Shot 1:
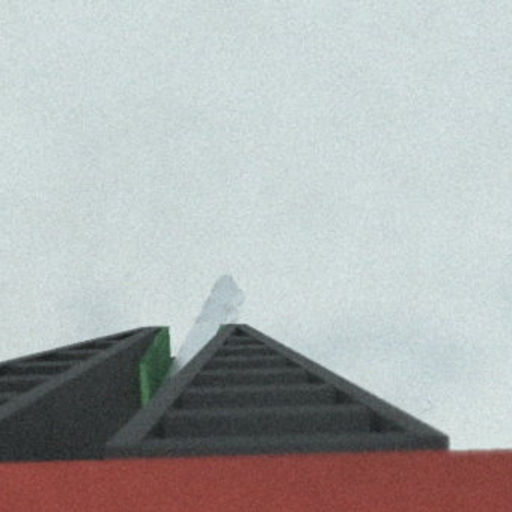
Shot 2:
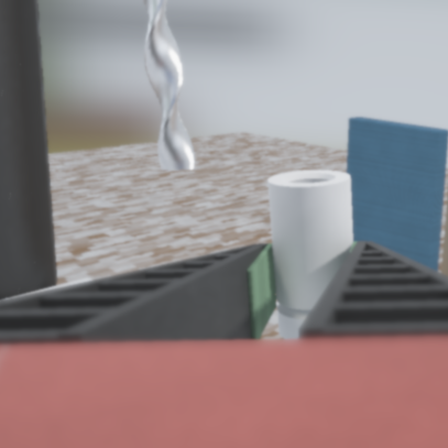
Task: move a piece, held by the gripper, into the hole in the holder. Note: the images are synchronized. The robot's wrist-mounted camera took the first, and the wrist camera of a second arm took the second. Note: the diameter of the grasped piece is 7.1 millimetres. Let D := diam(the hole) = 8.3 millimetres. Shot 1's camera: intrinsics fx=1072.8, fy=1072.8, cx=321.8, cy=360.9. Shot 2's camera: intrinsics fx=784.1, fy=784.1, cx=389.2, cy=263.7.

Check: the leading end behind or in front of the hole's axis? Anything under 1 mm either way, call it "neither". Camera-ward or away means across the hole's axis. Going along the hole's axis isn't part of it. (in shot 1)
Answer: in front

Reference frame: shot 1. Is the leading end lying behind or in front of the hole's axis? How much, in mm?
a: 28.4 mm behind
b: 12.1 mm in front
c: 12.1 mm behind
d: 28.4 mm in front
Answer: d

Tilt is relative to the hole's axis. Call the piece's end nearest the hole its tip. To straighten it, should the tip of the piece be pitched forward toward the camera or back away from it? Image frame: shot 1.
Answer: The tip should be pitched forward toward the camera.

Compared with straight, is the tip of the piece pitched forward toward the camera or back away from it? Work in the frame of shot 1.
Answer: The tip is pitched back away from the camera.

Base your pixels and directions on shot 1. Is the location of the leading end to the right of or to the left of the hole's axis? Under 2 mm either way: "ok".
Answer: left

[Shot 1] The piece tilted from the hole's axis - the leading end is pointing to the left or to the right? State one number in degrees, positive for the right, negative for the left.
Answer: 0

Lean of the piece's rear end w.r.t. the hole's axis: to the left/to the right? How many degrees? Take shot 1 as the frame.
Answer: 0°
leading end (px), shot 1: x=230, y=290
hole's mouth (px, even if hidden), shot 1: x=232, y=427
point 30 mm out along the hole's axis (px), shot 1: x=218, y=482
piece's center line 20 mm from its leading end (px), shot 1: x=222, y=308
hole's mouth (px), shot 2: x=309, y=178
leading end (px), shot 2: x=178, y=168
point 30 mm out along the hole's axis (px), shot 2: x=299, y=10
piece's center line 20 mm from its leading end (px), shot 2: x=164, y=66
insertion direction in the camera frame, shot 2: [0.02, 0.95, 0.30]
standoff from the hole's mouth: 0.3 mm
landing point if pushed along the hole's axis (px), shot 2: x=178, y=170
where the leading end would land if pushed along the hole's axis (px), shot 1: x=230, y=290

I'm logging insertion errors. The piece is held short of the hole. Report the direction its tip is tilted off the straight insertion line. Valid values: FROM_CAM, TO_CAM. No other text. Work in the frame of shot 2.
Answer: TO_CAM
